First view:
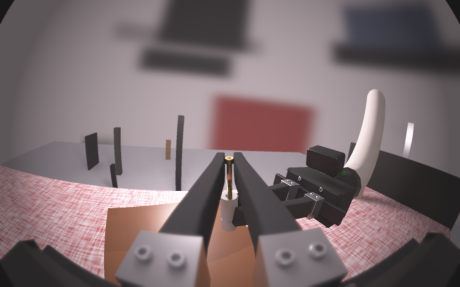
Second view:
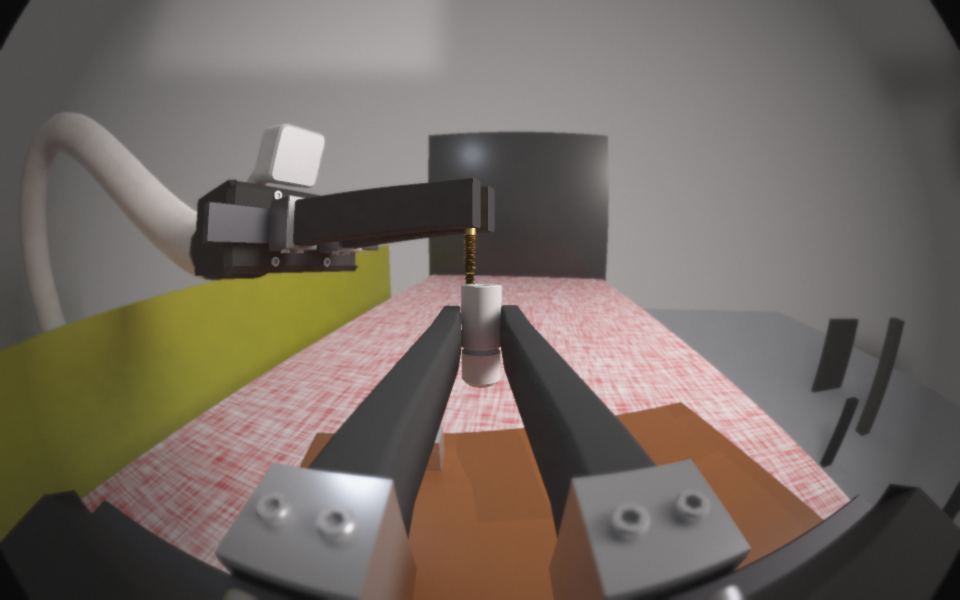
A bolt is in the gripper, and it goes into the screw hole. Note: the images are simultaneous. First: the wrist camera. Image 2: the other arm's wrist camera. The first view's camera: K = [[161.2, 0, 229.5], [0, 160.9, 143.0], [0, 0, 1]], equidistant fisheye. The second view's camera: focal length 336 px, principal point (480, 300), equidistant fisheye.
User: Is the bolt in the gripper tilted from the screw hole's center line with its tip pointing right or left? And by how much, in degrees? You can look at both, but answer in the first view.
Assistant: right, 1°

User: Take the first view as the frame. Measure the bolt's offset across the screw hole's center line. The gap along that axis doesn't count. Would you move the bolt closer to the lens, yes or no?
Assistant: No
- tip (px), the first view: (229, 198)
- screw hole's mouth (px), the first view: (229, 195)
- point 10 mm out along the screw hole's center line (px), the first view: (228, 184)
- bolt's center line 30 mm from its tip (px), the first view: (229, 161)
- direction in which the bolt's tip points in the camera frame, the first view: [0.01, 0.97, 0.24]
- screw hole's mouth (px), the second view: (481, 285)
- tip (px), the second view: (469, 284)
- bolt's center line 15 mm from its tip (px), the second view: (469, 241)
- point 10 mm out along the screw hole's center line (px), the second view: (481, 255)
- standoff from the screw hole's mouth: 0.0 cm
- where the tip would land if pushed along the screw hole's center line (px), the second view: (469, 284)
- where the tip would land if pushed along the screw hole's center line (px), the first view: (229, 198)
